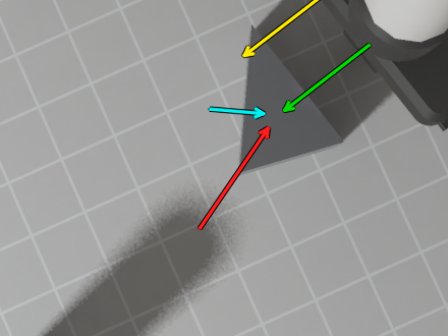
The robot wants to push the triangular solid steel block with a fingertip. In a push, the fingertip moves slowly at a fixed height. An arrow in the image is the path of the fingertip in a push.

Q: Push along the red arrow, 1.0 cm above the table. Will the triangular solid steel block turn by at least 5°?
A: No.
